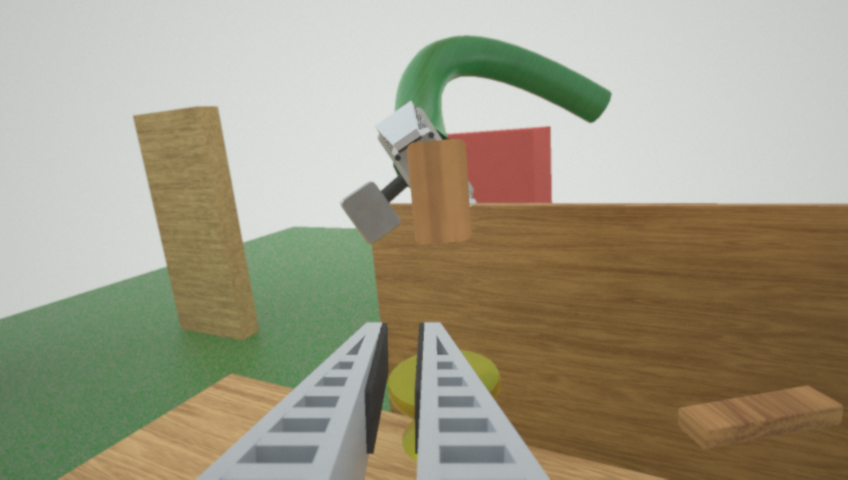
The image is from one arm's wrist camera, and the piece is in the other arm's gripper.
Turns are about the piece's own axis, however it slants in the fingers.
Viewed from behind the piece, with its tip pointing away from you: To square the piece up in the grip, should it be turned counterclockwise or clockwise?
Clockwise
